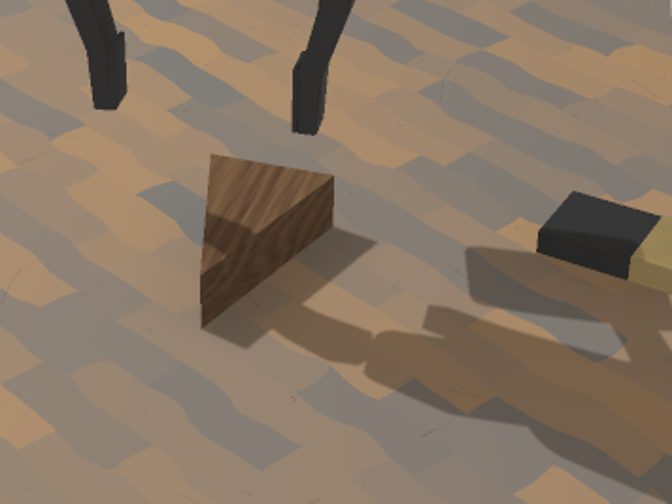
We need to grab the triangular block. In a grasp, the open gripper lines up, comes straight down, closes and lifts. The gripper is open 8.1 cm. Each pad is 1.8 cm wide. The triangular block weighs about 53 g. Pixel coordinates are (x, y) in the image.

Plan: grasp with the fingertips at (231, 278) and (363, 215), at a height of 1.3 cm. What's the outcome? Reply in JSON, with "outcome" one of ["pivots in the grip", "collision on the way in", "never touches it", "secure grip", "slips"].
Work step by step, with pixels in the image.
Way in: a finger hits the triangular block at (229, 254).
Answer: {"outcome": "collision on the way in"}
